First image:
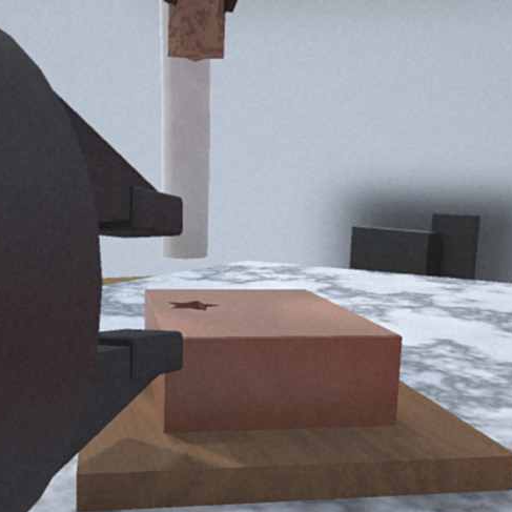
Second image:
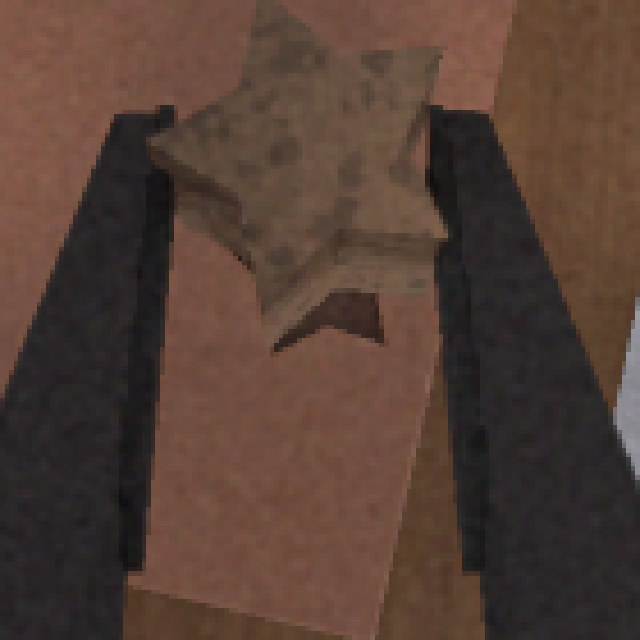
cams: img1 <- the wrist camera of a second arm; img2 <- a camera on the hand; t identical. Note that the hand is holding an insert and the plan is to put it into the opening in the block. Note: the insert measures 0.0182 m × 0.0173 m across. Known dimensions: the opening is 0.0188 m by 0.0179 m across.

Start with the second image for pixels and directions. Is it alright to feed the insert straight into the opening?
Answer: No. Twist the insert 13° clockwise, as seen from its top. Shift the insert 1.4 mm to the right and 5.3 mm toward the top of the picture. Then push it straight in.
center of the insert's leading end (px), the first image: (196, 55)
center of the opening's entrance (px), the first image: (192, 305)
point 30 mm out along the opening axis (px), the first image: (194, 213)
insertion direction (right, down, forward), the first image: [-0.03, 0.99, 0.15]
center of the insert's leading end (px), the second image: (310, 217)
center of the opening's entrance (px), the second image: (322, 272)
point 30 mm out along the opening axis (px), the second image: (324, 234)
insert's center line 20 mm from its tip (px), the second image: (311, 174)
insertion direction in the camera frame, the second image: [0.01, 0.19, 0.98]
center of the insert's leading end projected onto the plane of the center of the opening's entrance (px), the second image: (308, 324)
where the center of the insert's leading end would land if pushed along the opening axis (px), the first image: (190, 302)

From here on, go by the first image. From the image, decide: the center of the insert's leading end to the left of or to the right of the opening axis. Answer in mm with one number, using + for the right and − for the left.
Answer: -0.6

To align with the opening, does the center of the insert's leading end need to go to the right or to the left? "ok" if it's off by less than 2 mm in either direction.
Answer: ok
